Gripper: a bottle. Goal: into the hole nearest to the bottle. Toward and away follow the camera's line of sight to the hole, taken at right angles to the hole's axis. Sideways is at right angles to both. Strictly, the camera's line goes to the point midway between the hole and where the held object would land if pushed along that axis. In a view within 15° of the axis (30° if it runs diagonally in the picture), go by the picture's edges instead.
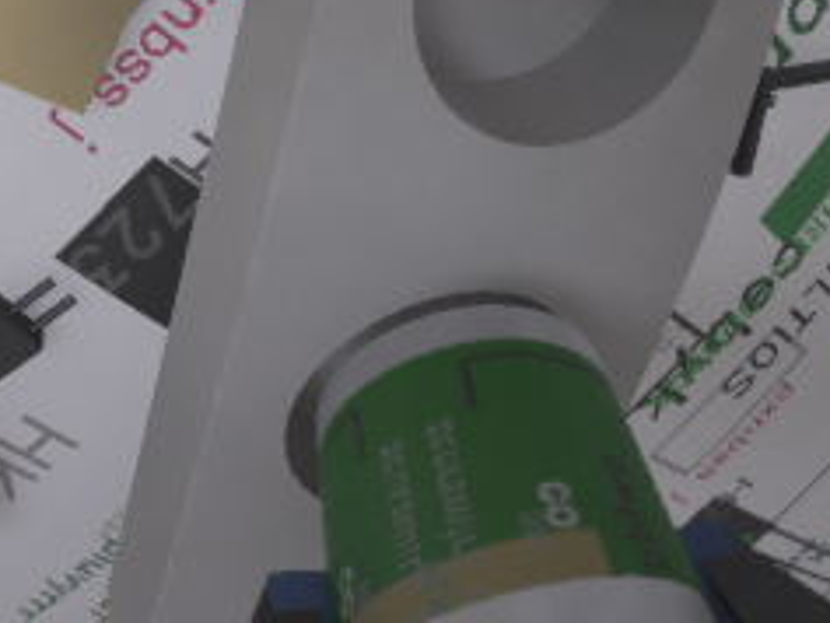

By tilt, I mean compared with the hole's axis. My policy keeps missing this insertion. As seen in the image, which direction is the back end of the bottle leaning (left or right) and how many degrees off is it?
Left, 10.9 degrees
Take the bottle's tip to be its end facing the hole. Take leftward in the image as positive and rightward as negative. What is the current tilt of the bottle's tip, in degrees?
-10.9°
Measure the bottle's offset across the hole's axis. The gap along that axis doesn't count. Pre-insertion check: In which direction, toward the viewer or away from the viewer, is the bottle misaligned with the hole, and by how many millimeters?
Toward the viewer, 5.5 mm
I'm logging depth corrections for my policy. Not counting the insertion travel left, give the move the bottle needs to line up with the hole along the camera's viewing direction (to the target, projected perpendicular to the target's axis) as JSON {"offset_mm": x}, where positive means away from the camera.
{"offset_mm": 5.5}
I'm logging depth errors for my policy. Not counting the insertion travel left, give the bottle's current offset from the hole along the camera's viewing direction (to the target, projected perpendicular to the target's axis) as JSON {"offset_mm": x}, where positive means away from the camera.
{"offset_mm": -5.5}
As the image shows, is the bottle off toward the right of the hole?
Yes
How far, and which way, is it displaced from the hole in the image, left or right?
3.6 mm right
